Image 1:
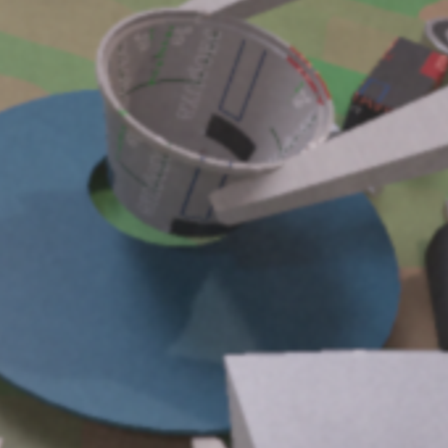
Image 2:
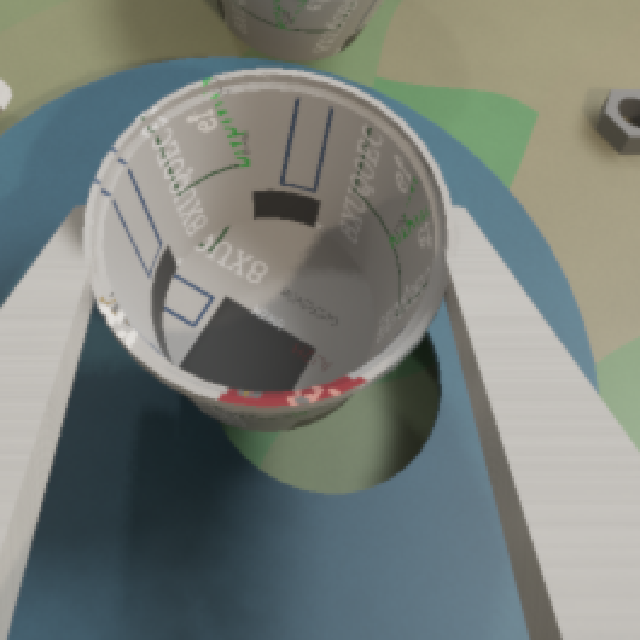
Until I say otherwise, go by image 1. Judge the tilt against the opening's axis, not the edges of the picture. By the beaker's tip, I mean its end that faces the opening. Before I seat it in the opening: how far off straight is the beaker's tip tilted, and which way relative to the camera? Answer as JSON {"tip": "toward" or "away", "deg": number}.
{"tip": "away", "deg": 6}
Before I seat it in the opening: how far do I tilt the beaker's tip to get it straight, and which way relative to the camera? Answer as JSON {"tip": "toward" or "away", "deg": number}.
{"tip": "toward", "deg": 6}
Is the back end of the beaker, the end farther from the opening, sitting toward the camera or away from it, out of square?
Toward the camera
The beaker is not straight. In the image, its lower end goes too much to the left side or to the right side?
left
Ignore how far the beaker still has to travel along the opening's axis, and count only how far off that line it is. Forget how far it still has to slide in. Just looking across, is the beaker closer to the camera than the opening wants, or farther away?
closer
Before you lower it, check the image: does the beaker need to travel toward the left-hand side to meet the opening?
Yes
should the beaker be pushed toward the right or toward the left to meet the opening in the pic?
toward the left
